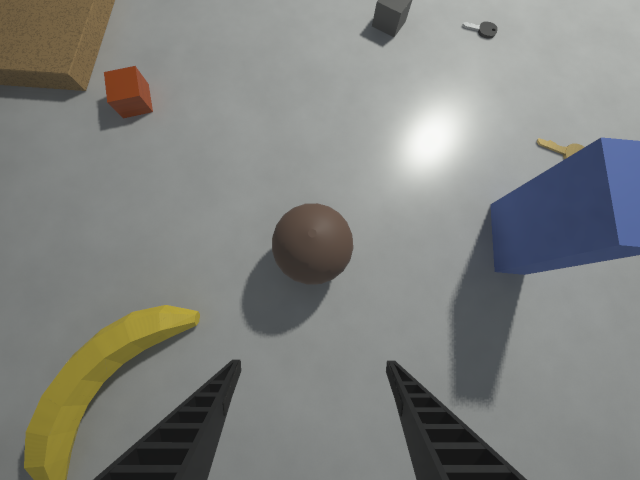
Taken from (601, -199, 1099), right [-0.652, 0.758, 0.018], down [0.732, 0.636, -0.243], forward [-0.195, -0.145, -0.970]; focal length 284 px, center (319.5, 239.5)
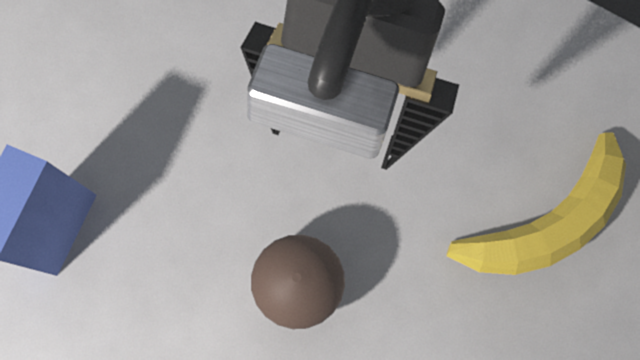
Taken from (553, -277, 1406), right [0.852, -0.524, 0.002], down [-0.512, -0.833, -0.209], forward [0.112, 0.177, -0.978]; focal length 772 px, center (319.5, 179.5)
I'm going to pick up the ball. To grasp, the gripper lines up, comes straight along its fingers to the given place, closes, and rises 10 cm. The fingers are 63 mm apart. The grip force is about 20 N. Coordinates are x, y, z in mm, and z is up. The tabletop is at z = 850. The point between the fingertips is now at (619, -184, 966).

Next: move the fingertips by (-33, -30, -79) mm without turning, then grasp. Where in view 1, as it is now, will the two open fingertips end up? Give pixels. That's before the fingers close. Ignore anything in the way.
(269, 280) and (354, 281)

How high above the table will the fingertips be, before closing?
37 mm

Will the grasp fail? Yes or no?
Yes
